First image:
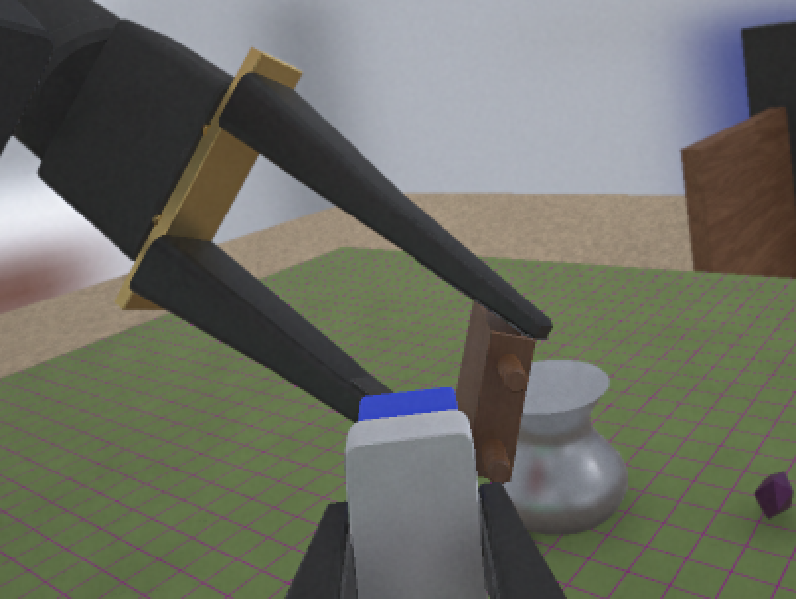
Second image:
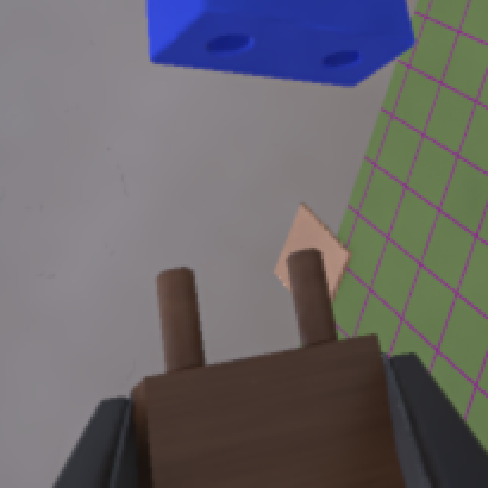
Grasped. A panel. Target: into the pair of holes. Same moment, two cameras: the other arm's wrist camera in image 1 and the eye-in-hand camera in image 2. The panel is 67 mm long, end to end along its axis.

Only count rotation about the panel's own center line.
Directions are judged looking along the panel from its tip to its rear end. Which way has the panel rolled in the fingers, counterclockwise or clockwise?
Counterclockwise

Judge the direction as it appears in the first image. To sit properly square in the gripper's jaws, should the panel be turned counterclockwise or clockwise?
Clockwise

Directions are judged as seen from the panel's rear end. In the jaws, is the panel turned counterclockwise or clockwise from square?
Clockwise

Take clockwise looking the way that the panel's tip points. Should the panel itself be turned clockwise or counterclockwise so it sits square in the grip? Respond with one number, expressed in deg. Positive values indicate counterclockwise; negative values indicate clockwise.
17

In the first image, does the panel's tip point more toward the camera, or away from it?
Toward
